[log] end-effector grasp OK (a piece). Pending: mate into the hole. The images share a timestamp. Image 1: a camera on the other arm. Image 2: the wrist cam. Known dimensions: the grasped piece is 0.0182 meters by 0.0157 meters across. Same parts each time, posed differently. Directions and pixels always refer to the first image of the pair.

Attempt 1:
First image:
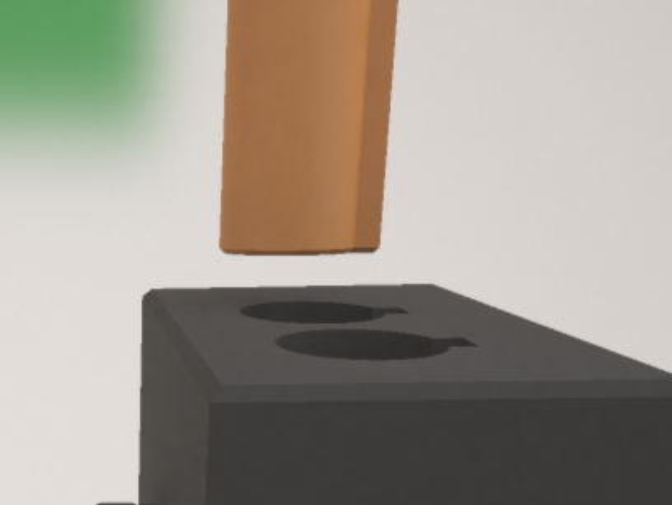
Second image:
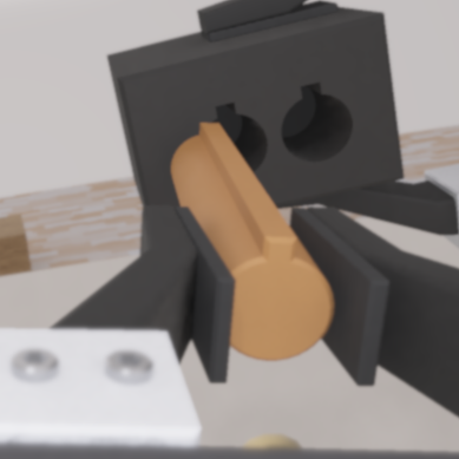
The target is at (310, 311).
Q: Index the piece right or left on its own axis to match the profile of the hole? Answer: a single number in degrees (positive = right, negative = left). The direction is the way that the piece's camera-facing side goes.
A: 14
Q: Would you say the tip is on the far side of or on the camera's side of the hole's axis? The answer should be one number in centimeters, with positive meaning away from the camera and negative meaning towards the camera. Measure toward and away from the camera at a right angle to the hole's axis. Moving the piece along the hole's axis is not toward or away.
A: 0.70
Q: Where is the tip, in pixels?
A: (286, 252)
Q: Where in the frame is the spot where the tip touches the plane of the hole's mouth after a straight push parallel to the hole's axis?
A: (283, 302)
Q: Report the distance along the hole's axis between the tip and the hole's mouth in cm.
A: 0.58 cm

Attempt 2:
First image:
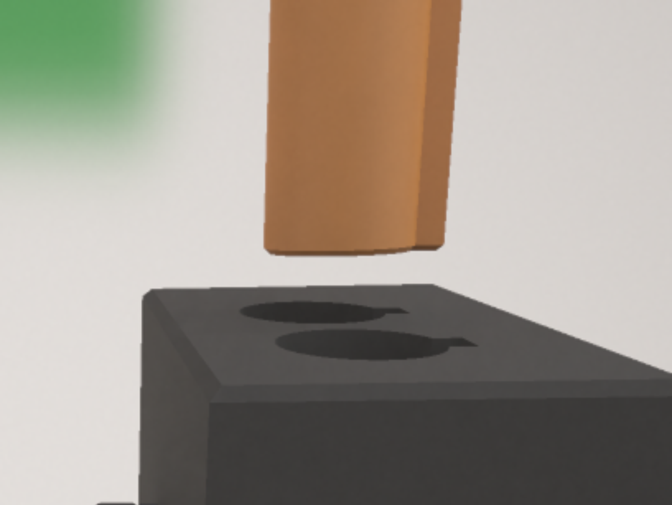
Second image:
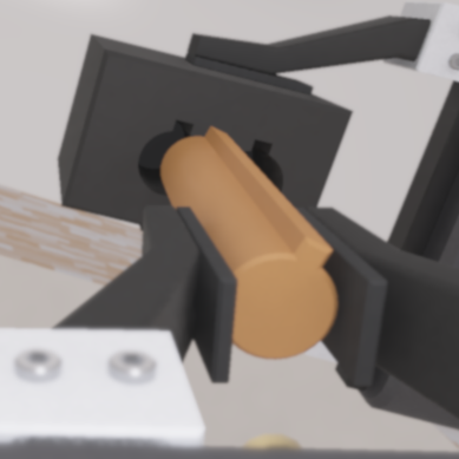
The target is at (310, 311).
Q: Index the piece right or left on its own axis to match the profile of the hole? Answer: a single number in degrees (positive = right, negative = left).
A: 12
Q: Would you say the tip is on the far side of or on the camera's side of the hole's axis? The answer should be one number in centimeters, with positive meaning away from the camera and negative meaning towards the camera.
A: -0.34
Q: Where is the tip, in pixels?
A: (338, 252)
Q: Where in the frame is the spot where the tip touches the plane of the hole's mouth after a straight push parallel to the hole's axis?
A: (333, 317)
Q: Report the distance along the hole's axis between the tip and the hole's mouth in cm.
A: 0.70 cm

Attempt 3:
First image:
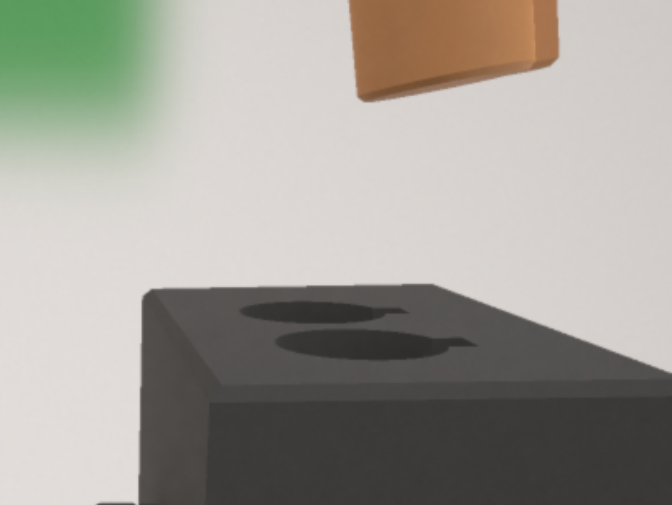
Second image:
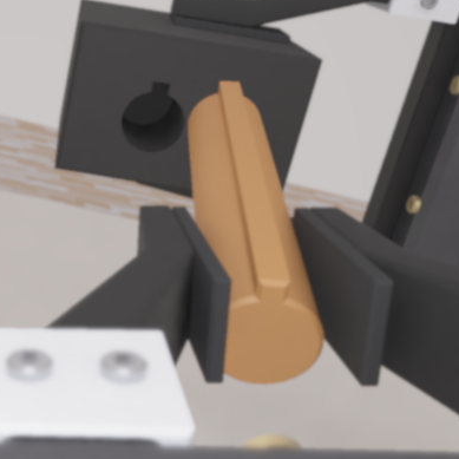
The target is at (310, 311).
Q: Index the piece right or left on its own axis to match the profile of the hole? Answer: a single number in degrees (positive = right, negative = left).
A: -9
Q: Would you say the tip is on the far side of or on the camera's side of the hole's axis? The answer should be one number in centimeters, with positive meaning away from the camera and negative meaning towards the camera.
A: -0.94
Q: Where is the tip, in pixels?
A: (443, 86)
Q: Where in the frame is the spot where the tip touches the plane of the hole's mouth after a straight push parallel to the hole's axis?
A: (418, 329)
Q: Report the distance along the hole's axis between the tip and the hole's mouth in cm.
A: 2.31 cm

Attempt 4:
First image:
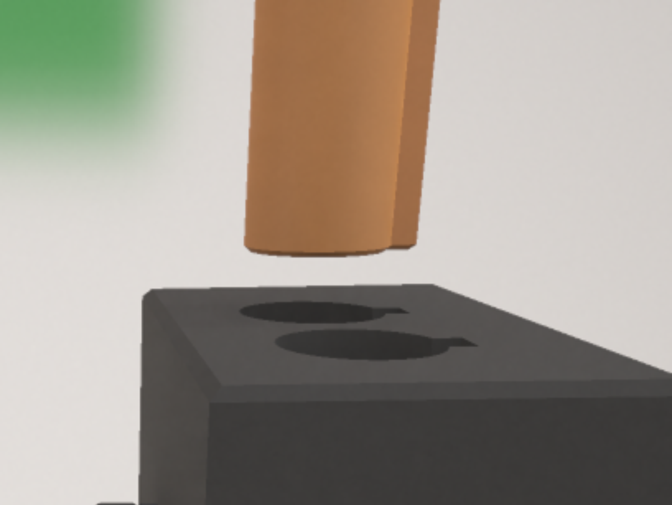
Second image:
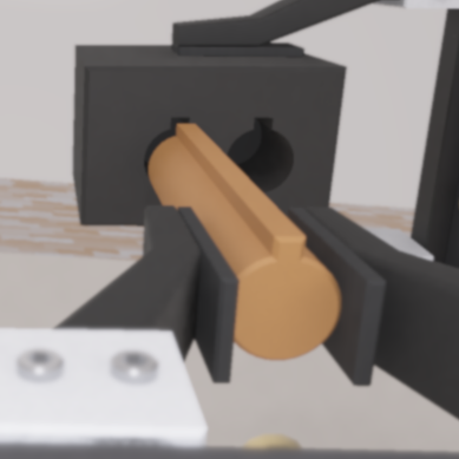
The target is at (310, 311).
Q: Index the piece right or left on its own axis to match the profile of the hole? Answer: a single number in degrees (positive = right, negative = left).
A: 0
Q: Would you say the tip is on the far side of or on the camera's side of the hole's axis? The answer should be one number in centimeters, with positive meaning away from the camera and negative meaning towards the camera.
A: 0.01
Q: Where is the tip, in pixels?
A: (315, 250)
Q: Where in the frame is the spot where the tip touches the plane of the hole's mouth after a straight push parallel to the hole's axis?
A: (311, 311)
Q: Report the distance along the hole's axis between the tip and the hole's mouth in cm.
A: 0.68 cm

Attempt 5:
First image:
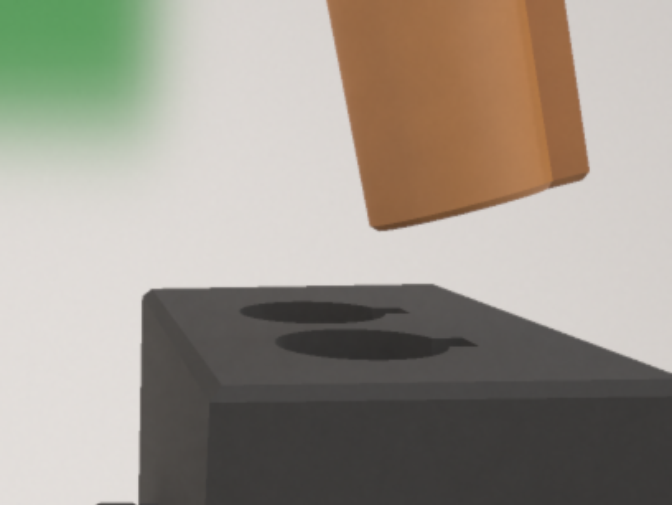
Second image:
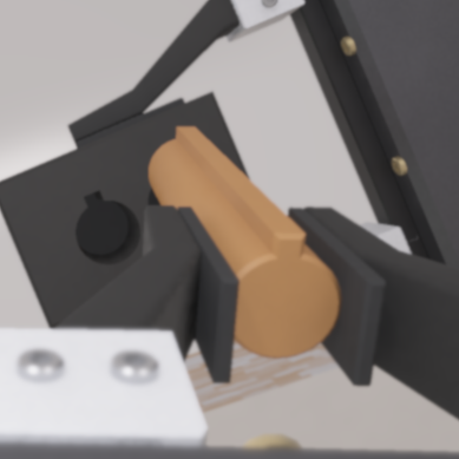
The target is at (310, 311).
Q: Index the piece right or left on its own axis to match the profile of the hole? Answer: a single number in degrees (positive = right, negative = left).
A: 23
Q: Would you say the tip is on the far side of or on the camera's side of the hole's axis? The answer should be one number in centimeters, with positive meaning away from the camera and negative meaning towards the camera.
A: -1.73
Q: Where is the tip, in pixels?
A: (460, 209)
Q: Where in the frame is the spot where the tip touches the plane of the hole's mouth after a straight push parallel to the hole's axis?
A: (445, 344)
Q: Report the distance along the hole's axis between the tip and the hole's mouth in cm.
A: 1.23 cm
